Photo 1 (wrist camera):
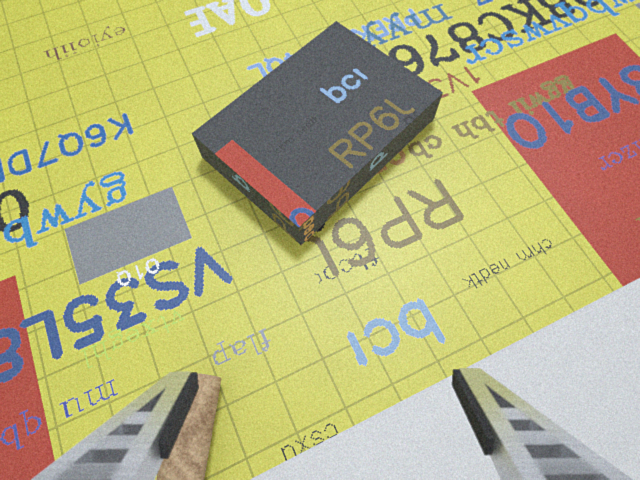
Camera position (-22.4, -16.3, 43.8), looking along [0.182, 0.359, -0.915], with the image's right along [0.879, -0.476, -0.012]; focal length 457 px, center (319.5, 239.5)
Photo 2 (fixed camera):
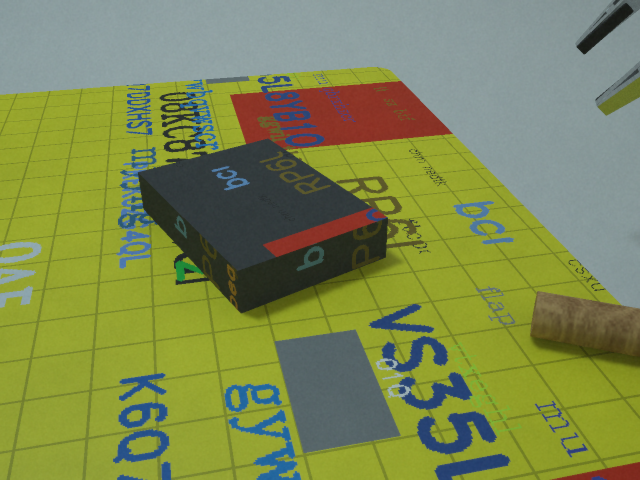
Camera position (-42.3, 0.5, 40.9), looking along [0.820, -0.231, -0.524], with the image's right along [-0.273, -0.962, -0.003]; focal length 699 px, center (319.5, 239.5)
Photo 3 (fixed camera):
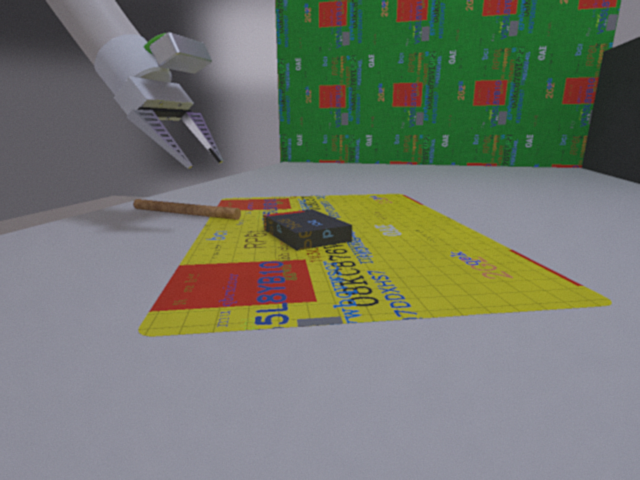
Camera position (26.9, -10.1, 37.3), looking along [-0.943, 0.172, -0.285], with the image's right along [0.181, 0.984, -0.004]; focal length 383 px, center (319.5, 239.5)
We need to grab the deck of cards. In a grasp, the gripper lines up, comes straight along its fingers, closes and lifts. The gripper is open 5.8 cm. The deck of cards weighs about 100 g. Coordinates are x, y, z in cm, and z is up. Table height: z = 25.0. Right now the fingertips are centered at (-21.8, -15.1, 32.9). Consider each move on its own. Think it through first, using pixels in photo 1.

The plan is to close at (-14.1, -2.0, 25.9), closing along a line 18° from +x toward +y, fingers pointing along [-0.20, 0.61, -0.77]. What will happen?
Open fingertips: (293, 117) and (372, 51)
Their height above the table: 0.9 cm
Way in: a finger hits the deck of cards at (301, 122).
Answer: A finger hits the deck of cards on the way in.

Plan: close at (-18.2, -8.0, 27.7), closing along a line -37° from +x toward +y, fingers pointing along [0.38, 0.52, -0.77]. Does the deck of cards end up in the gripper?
Open fingertips: (247, 181) and (390, 198)
Their height above the table: 2.7 cm
Way in: clear.
Between the pads: nothing. They close 0.9 cm short of it.
Answer: No
